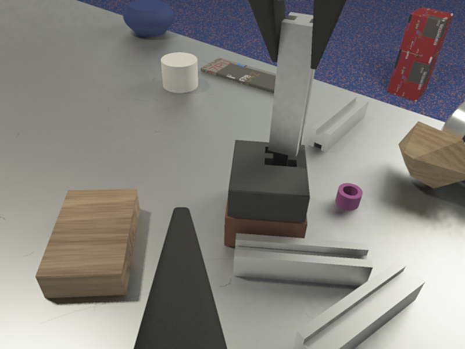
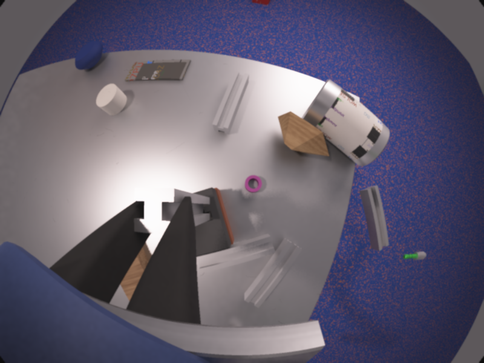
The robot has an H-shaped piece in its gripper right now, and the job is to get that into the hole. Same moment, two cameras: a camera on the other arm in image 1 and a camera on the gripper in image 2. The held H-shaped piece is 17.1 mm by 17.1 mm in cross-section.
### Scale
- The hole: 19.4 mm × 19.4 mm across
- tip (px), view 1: (285, 146)
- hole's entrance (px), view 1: (280, 156)
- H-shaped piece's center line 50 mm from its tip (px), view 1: (296, 68)
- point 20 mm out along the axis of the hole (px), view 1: (284, 128)
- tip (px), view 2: (198, 208)
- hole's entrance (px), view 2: (198, 211)
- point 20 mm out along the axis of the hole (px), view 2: (191, 212)
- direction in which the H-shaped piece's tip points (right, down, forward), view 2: [0.00, 0.13, 0.99]
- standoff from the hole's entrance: 0.0069 m
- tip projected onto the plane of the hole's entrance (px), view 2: (200, 208)
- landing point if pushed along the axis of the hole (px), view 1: (284, 155)

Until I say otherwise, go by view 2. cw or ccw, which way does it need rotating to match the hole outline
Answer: ccw

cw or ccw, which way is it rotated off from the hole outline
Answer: cw

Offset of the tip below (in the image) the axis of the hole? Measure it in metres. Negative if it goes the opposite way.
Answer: -0.0023

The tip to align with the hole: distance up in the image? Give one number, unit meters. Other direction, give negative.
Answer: -0.0023
